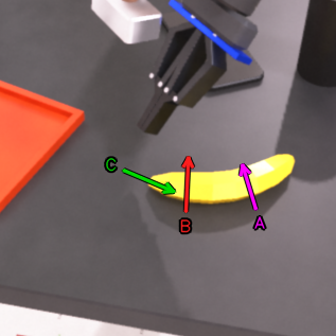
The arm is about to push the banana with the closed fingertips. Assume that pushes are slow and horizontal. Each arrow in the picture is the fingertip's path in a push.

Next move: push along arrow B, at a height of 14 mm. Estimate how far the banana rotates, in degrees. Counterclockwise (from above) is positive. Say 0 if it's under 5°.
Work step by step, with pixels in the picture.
The push goes from (186, 211) to (188, 158).
In the picture, it goes mostly up.
The center of mass is at (229, 181).
The push's line passes left of the center of mass.
Pushing up, left of the center of mass, turns it clockwise.
Answer: -48
